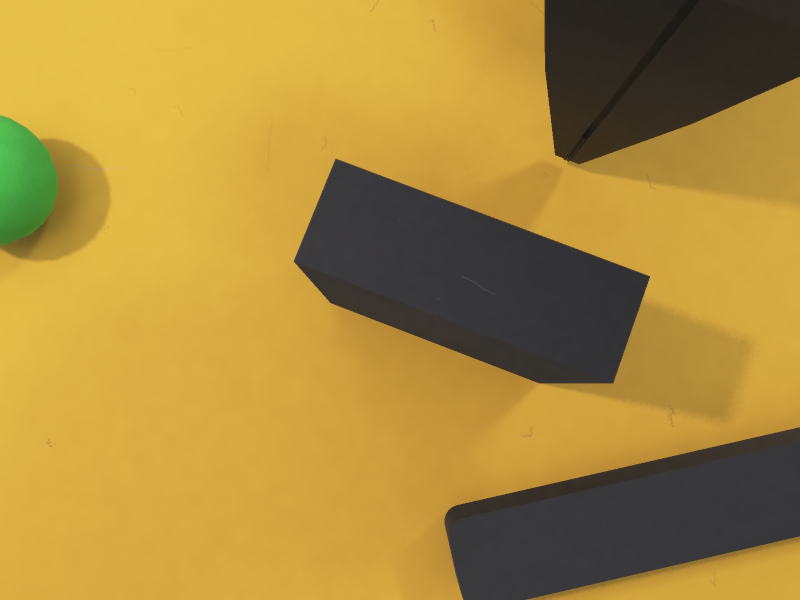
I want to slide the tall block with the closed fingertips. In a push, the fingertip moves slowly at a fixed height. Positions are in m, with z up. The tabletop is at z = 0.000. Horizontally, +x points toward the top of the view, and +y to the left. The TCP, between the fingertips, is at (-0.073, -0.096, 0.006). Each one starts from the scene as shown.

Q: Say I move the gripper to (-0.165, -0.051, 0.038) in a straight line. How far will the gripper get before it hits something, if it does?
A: About 0.043 m

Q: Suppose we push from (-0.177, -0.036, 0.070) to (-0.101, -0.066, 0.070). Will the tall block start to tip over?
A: Yes

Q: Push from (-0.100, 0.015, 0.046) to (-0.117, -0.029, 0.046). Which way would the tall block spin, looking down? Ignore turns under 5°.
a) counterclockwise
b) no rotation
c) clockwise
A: b

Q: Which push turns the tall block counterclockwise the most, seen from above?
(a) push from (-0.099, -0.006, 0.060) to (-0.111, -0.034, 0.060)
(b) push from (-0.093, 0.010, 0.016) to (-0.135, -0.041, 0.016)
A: (b)
